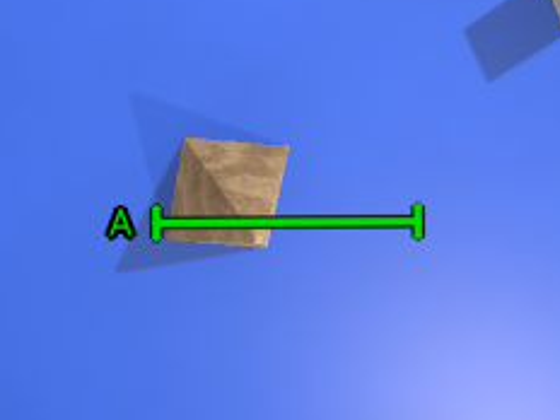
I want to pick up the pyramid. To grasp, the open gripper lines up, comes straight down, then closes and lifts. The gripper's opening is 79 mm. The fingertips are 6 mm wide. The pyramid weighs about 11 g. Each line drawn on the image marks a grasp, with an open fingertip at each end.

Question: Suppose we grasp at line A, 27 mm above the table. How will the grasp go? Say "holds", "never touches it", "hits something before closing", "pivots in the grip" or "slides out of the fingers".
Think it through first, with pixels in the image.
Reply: Open fingertips: [156, 223] and [418, 221]
Way in: clear.
The fingers overlap it by 18 mm from their tips.
Width at the pads: 14 mm
Once gripped, the pads press on it about 20° from head-on.
Weight: about 11 g
Center of mass: [234, 205], 0 mm horizontally from the middle of where it's gripped
The pads can hold that.
Answer: holds
